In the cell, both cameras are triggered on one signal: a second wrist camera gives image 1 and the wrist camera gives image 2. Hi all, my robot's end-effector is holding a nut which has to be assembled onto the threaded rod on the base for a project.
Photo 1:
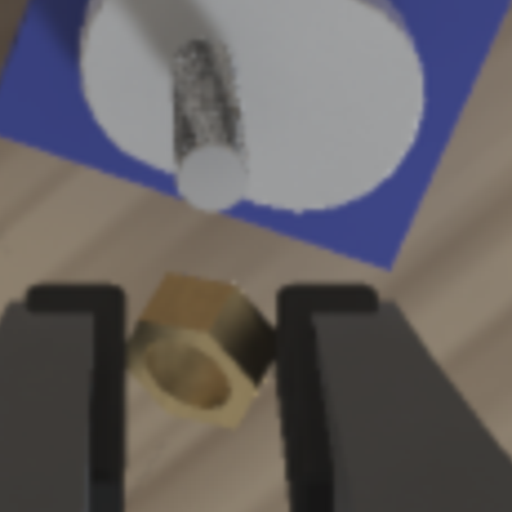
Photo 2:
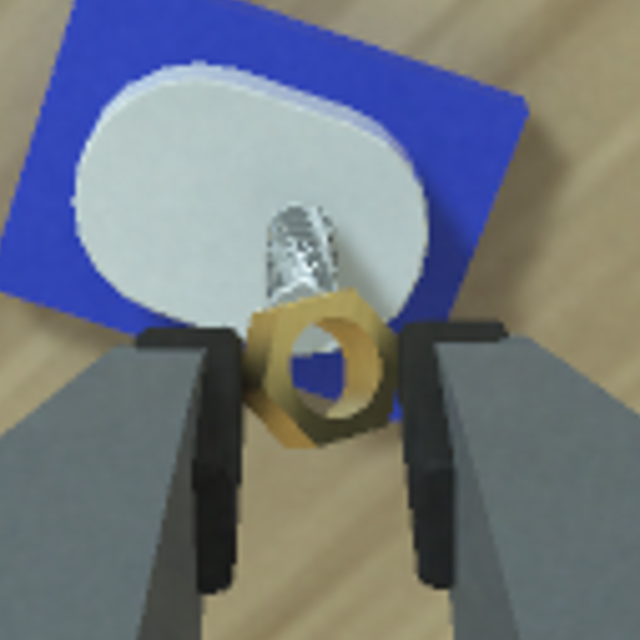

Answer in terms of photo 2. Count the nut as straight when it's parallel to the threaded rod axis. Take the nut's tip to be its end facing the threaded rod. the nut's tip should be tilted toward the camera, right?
yes

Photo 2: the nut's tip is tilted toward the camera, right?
no

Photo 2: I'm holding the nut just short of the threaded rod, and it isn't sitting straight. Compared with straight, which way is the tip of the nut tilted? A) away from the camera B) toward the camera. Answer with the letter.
A

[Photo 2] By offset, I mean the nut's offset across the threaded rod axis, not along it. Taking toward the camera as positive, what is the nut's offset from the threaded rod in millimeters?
2.7 mm

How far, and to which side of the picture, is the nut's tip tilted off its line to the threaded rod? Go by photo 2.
25.6° to the left

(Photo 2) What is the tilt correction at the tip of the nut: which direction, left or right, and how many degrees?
Right, 25.6°
